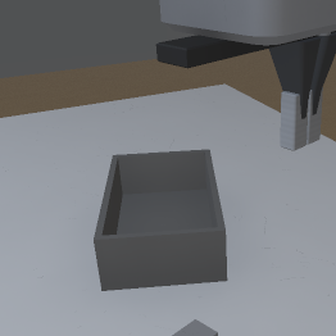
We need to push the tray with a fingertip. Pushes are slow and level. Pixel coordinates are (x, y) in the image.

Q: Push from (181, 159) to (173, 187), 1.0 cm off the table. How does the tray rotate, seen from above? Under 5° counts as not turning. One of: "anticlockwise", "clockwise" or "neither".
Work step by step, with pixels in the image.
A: In the image, it goes mostly down.
The center of mass is at (163, 216).
The push's line passes through the center of mass.
Pushing down, through the center of mass, slides it with almost no turn.
Answer: neither
